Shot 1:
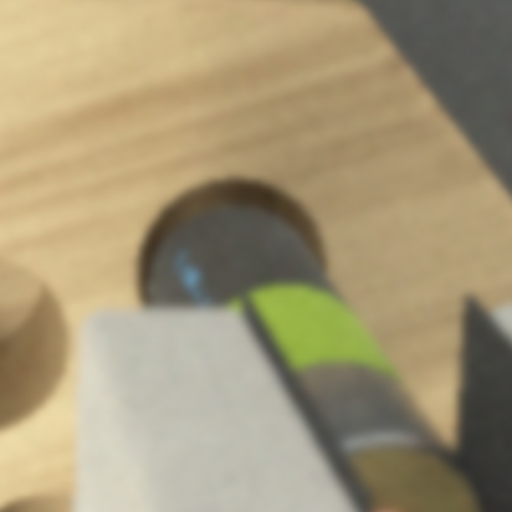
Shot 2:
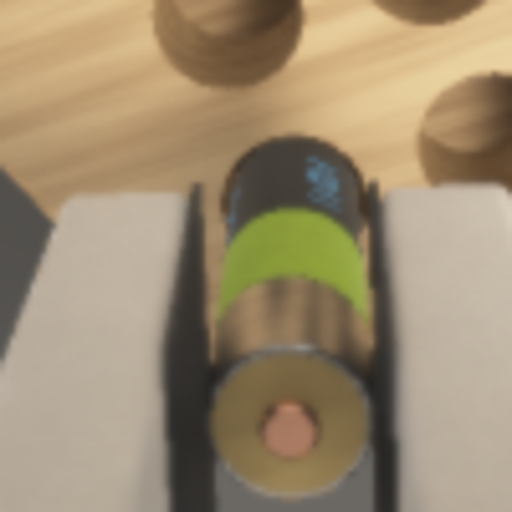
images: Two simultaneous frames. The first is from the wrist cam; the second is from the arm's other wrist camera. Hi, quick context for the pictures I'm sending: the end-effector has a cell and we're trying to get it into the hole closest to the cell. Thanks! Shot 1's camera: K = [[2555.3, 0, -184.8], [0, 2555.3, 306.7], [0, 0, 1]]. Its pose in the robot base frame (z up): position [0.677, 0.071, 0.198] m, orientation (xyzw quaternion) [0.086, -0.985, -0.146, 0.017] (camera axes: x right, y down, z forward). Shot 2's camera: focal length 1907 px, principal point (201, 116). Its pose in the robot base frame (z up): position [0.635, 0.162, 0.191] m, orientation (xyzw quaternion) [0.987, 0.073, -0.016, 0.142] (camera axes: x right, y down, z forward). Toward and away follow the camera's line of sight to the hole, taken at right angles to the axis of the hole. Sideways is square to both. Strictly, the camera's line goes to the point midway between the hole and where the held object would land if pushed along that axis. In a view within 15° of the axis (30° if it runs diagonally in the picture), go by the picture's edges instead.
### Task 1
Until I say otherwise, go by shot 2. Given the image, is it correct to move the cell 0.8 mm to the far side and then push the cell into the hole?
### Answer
Yes. It's already straight, so go ahead.

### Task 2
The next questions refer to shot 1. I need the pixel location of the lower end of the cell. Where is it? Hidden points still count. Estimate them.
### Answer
(230, 283)

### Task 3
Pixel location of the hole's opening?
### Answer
(230, 270)

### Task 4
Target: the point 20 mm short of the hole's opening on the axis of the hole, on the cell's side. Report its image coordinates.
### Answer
(288, 368)

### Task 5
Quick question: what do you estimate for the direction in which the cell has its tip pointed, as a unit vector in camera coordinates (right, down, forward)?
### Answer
[-0.01, -0.29, 0.96]

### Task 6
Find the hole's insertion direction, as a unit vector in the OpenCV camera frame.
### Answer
[-0.01, -0.29, 0.96]

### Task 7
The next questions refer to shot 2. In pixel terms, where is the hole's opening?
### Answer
(294, 205)

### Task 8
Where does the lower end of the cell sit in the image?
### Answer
(294, 196)

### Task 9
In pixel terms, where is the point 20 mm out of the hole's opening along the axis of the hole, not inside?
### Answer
(293, 292)

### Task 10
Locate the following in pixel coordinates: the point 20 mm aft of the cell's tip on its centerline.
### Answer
(292, 283)

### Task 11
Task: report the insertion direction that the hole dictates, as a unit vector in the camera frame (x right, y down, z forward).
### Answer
[0.05, -0.28, 0.96]

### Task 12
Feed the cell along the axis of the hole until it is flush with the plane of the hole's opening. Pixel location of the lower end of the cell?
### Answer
(294, 195)

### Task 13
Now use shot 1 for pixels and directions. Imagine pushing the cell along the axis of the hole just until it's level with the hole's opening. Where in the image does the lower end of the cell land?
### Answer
(229, 282)
